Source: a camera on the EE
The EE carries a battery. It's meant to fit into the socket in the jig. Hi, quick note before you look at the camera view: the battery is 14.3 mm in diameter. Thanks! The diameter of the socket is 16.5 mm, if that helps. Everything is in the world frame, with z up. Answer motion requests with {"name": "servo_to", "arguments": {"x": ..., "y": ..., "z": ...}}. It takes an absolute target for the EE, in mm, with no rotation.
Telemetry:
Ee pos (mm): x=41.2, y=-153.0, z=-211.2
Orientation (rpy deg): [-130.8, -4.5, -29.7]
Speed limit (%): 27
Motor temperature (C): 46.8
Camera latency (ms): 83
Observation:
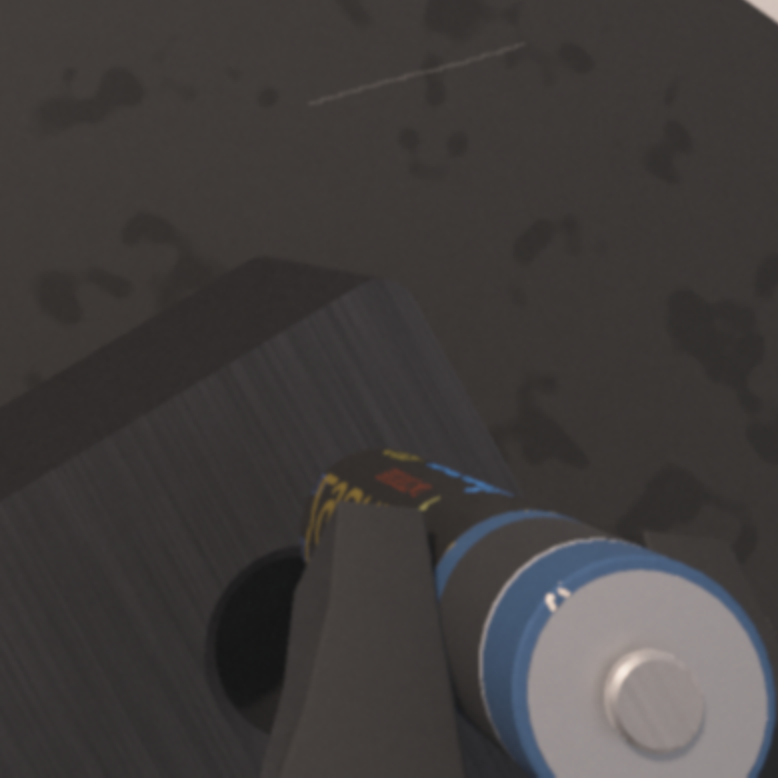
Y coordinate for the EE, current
-153.0
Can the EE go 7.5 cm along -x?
{"name": "servo_to", "arguments": {"x": -33.8, "y": -153.0, "z": -211.2}}
